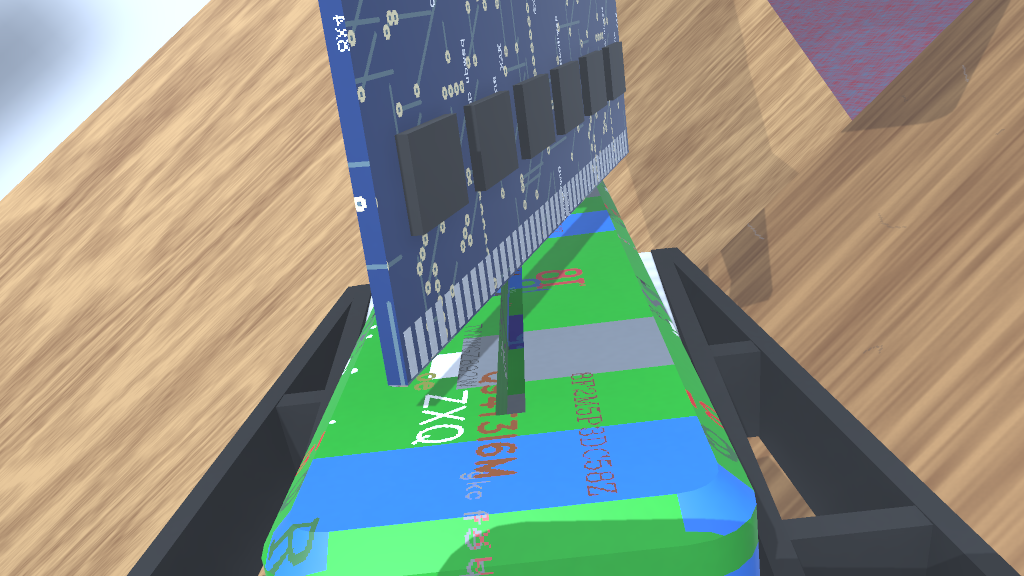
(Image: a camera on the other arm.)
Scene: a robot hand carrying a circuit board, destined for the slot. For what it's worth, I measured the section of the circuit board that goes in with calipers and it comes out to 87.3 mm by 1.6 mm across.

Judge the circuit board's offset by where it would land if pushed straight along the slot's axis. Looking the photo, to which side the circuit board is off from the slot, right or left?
Right

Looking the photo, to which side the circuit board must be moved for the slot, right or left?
Left

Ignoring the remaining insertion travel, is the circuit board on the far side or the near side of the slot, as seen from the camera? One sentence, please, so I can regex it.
It is on the near side.

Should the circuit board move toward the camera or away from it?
away

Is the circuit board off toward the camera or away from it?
toward
